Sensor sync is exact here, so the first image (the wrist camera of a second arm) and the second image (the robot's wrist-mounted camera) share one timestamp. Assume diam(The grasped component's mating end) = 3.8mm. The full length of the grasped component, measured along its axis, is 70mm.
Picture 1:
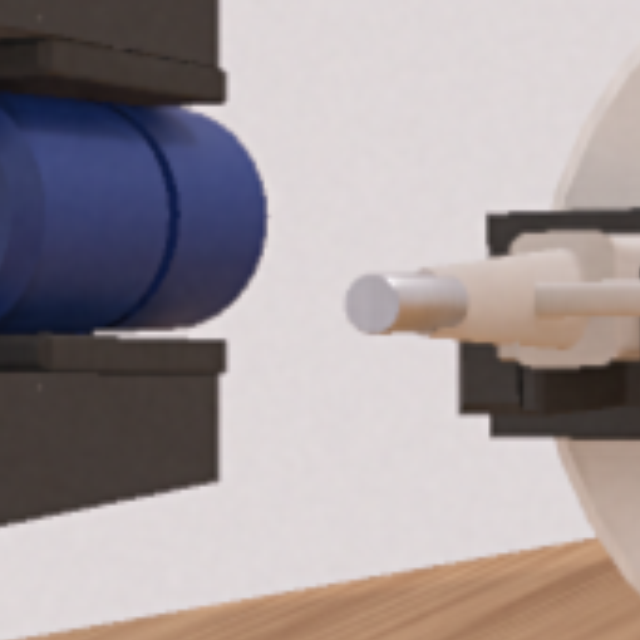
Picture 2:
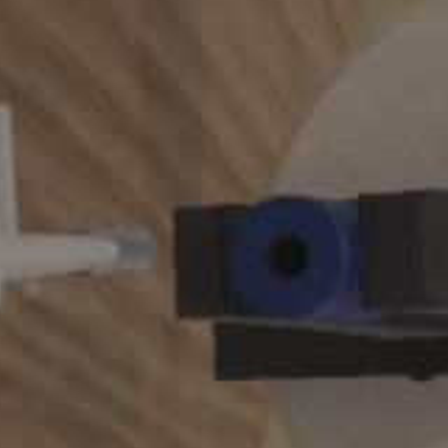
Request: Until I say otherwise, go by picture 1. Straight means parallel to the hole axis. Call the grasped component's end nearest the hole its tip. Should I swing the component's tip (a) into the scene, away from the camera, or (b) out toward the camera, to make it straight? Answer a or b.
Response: a
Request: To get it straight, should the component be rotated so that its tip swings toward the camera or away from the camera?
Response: Away from the camera
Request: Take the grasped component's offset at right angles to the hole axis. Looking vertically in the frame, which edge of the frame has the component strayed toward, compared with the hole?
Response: The bottom edge
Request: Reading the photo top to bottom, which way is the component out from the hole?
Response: Toward the bottom
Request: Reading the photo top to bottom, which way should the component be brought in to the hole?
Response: Toward the top
